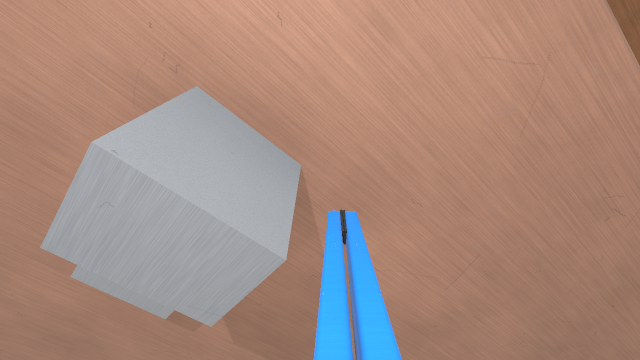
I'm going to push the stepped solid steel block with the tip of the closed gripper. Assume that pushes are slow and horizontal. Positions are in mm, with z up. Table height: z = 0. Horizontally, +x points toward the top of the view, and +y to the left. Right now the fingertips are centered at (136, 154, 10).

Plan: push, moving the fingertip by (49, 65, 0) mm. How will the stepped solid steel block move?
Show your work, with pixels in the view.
The push goes from (341, 216) to (183, 116).
In the view, it goes mostly left.
The center of mass is at (185, 217). Projected to the push's height, it's at (196, 201).
The push's line passes above the center of mass.
Pushing left, above the center of mass, turns it counterclockwise.
Answer: It slides, and turns counterclockwise by about 45° (seen from above).

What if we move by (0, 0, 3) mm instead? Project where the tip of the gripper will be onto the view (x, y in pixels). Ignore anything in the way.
(342, 220)

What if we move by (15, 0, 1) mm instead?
(343, 190)

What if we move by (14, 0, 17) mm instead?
(345, 214)

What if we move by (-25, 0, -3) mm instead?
(340, 251)
